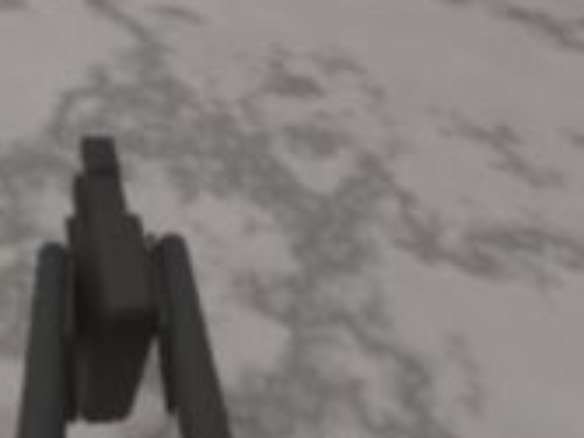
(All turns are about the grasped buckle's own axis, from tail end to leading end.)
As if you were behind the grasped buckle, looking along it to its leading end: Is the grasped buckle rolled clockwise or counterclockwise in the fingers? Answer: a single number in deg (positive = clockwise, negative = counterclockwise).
11
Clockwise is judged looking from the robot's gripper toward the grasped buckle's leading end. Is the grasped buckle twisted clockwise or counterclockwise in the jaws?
clockwise
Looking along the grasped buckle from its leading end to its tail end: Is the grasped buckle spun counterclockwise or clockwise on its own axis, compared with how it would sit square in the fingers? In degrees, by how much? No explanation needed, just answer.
counterclockwise, 11°
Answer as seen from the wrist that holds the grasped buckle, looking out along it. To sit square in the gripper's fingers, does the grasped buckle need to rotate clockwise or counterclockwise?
counterclockwise
